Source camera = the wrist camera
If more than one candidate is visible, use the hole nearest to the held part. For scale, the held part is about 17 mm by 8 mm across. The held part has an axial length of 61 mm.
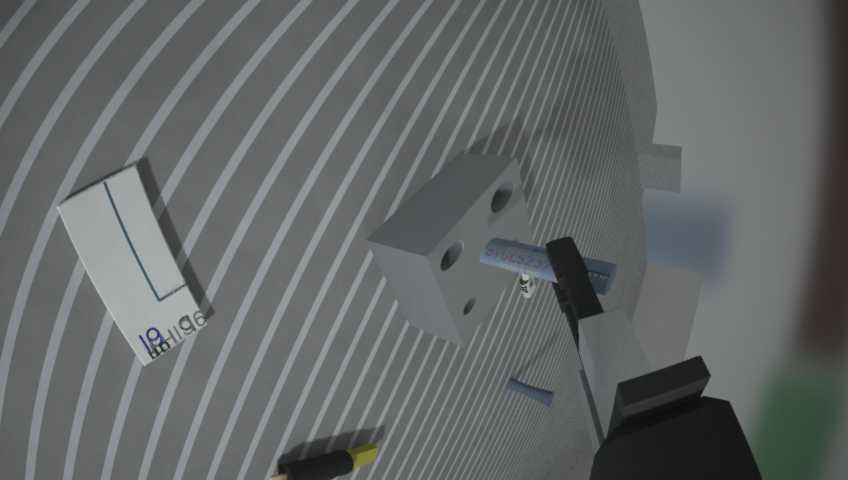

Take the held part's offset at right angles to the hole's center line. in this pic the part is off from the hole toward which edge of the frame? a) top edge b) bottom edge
a
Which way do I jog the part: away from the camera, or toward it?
toward
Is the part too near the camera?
No
